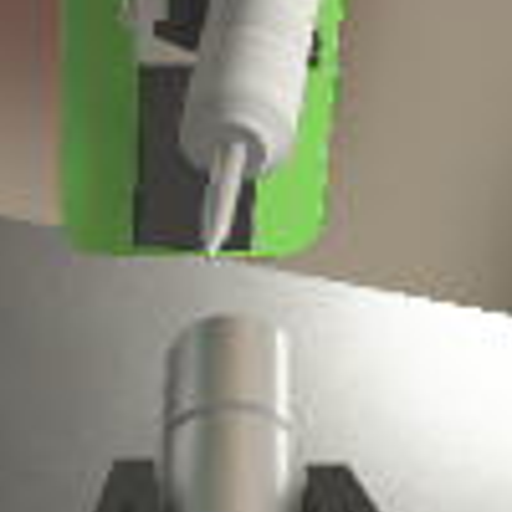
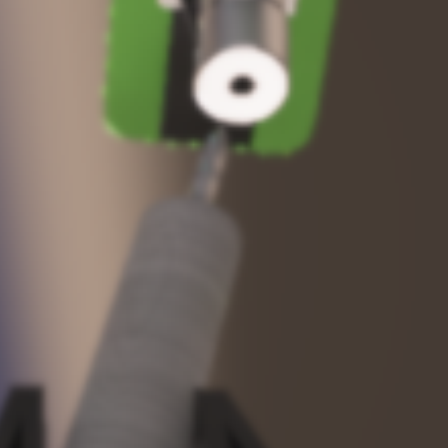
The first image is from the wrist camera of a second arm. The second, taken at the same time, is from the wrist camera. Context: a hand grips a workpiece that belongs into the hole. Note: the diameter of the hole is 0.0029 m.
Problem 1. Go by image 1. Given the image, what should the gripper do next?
Tilt the workpiece's tail end 7° to the left and 9° further from the camera, pivoting on its leading end. Move the workpiece 2.1 mm to the right and 2.2 mm further from the camera. Then guide it straight in.
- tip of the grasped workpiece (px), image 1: (207, 259)
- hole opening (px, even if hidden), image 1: (232, 364)
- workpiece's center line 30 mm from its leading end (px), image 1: (255, 45)
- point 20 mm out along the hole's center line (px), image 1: (234, 225)
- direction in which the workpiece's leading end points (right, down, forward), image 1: [-0.25, 0.68, -0.69]
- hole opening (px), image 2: (242, 85)
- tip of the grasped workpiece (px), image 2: (222, 126)
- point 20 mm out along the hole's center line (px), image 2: (239, 197)
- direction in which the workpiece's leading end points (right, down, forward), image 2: [0.33, -0.70, 0.64]
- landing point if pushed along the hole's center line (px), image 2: (224, 67)
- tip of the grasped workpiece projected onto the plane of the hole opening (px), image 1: (204, 339)

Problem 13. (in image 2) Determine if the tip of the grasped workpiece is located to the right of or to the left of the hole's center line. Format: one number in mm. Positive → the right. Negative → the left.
-1.9

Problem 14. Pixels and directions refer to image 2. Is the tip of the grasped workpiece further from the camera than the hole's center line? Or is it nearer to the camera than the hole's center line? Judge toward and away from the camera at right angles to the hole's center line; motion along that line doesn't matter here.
nearer

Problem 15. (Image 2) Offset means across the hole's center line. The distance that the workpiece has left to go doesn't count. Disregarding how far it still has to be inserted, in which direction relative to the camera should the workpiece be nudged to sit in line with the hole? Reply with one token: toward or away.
away
